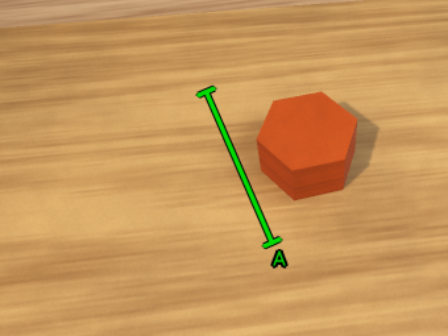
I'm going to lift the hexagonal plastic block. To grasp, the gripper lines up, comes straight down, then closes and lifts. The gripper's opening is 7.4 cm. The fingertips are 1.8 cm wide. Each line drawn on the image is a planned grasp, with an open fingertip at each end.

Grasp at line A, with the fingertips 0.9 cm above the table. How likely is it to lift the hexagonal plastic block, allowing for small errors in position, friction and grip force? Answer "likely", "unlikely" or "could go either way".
unlikely
